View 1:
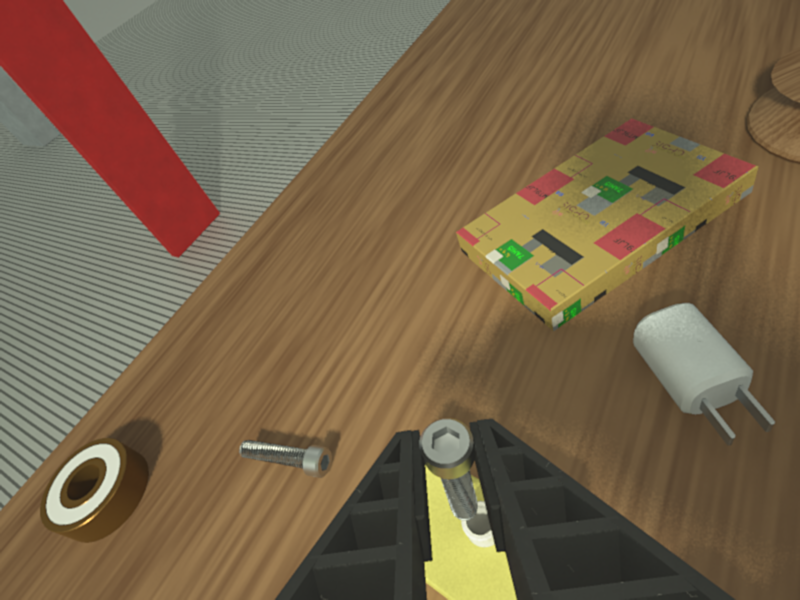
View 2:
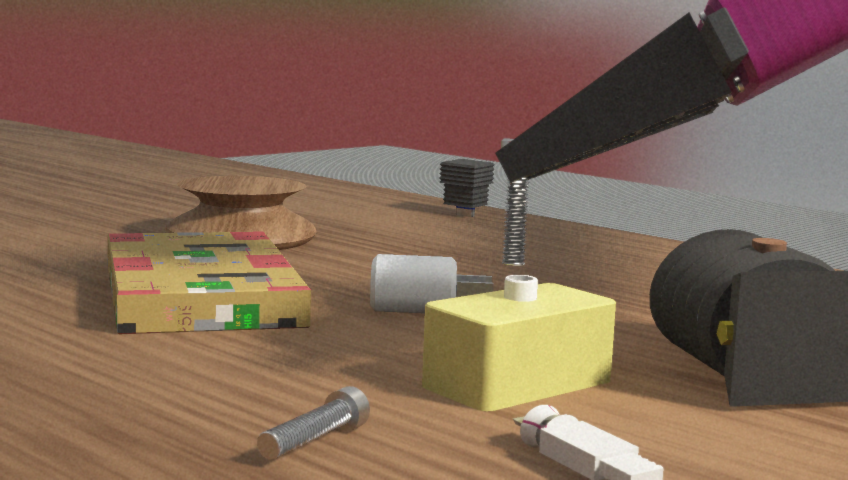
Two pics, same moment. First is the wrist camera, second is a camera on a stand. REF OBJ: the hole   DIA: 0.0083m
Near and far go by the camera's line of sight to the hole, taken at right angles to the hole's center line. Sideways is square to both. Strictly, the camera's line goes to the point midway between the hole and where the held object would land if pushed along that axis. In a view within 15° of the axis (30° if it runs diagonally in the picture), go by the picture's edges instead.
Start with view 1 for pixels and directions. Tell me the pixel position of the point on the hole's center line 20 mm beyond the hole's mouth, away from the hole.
[465, 496]
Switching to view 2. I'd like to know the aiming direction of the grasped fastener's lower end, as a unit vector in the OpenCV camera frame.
[-0.05, 1.00, 0.08]
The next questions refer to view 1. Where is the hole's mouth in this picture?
[479, 520]
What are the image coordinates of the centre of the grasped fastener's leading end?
[464, 506]
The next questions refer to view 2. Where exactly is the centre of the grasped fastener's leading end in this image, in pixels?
[513, 264]
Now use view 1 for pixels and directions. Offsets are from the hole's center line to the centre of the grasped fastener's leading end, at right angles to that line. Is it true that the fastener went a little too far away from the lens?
Yes
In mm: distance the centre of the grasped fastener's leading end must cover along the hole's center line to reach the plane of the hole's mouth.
5.2 mm
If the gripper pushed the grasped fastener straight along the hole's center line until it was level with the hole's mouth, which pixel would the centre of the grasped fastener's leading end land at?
[468, 512]
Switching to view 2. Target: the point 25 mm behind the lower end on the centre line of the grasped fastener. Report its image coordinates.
[517, 189]
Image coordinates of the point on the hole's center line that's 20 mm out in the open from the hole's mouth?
[524, 219]
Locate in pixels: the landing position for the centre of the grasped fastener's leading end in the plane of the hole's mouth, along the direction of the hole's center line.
[512, 279]
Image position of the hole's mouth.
[521, 278]
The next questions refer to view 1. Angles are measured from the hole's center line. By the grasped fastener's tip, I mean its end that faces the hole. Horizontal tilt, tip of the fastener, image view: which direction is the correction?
Right
